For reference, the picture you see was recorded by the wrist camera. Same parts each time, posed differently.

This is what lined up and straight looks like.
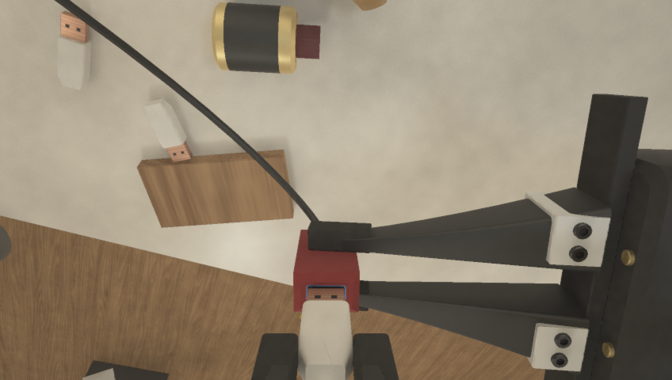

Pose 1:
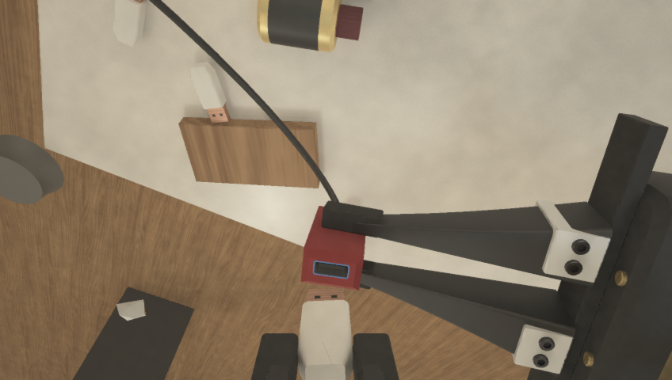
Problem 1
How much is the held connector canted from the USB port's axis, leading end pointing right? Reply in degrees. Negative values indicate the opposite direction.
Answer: -6
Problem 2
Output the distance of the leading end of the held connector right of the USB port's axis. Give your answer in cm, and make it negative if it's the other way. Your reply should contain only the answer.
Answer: 0.0
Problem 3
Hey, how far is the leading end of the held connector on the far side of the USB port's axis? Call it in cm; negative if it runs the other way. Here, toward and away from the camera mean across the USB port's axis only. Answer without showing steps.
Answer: 0.0
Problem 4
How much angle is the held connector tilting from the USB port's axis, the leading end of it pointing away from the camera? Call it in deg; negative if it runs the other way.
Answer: 6

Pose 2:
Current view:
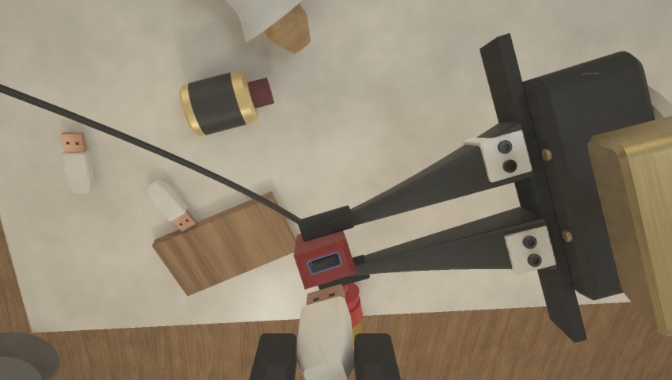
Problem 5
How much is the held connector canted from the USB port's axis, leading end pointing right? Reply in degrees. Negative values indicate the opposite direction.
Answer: 3
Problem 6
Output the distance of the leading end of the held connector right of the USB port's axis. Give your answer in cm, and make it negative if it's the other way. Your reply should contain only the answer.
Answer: -0.1
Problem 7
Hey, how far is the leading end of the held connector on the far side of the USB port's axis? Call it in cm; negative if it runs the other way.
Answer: 0.2
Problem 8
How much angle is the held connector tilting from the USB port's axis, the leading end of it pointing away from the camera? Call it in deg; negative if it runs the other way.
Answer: -9

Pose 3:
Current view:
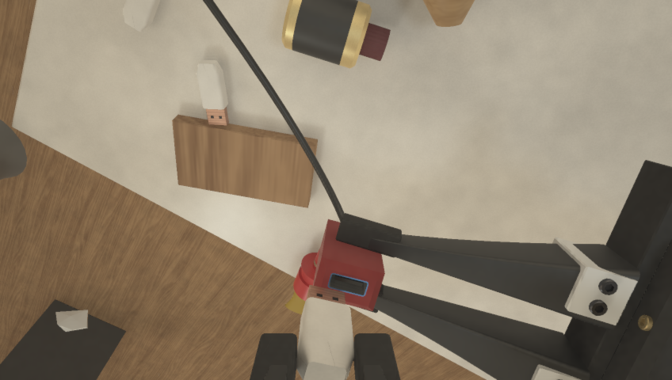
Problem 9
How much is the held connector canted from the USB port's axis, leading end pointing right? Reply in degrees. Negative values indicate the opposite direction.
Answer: -3
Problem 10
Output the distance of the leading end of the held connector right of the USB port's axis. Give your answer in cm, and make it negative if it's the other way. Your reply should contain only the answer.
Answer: -0.7
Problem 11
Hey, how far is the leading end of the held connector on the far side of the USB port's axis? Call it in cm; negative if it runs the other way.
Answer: 0.2
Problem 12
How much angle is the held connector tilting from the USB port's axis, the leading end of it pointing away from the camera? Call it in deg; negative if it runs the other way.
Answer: 0

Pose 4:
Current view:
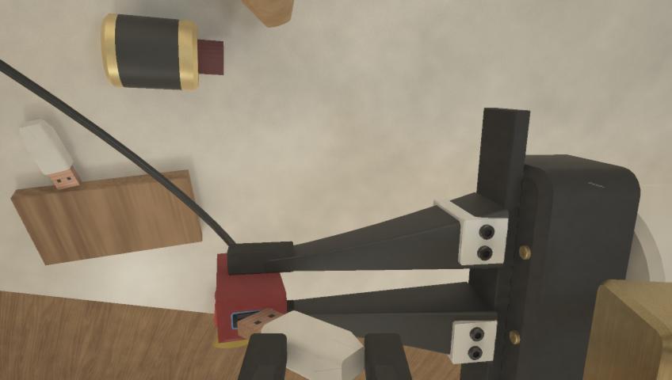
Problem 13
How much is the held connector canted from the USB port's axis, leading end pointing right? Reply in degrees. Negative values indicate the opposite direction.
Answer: -35
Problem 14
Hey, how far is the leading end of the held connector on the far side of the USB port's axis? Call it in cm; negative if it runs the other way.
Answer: -0.2
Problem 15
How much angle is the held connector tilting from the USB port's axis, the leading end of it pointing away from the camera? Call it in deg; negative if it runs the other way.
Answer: 2

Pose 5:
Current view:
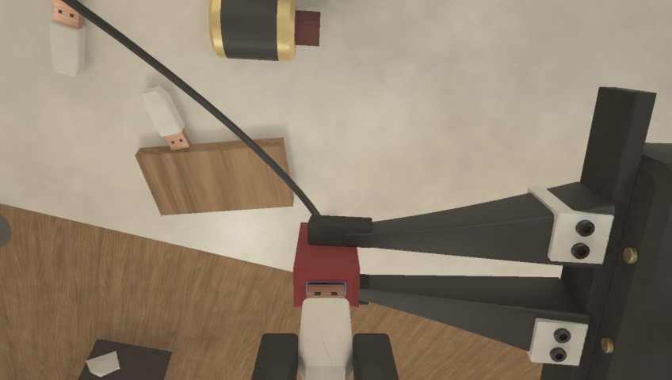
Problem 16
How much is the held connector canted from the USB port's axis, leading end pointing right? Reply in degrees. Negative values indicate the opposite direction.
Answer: 0
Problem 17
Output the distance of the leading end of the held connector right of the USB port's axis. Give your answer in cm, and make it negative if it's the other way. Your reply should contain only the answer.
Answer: 0.0
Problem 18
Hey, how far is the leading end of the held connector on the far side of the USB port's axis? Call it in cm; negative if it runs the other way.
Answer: 0.0
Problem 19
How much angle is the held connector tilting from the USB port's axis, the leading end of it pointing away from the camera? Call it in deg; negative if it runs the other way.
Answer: 0
